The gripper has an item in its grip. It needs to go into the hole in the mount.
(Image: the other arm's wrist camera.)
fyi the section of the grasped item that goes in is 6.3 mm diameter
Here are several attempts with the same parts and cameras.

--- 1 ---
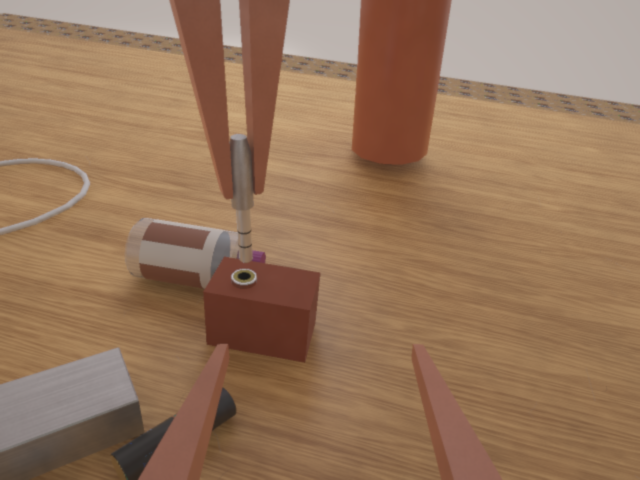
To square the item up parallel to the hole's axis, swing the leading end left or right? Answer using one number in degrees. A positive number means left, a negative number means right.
2.8
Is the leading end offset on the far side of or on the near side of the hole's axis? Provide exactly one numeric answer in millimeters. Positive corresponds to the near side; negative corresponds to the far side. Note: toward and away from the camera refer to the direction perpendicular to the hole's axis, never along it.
3

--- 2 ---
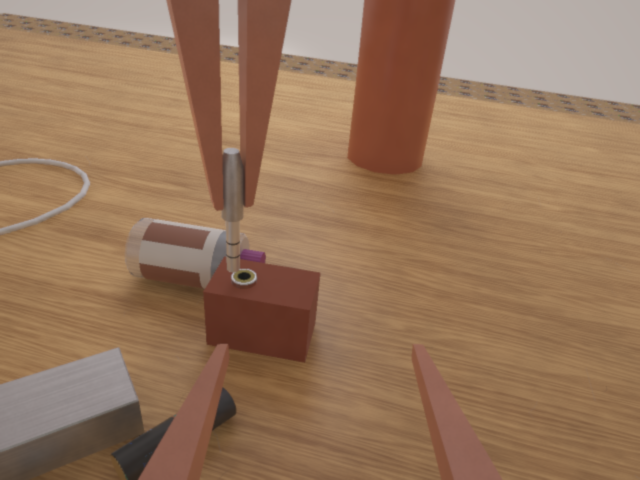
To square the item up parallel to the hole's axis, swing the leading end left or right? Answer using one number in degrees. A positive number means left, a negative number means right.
0.0
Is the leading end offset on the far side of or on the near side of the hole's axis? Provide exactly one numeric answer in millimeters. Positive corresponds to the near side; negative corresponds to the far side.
1

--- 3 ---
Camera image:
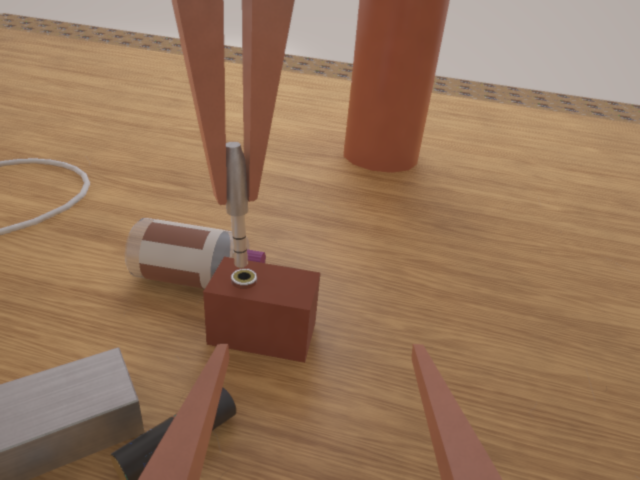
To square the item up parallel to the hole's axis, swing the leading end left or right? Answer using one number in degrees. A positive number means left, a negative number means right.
3.0
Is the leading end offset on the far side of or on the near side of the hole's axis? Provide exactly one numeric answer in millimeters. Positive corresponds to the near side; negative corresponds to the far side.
0
